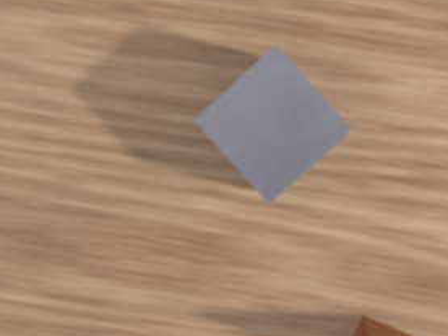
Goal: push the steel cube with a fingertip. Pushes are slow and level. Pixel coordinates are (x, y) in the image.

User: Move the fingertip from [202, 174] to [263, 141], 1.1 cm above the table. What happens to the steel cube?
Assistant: It slides along with almost no turn.
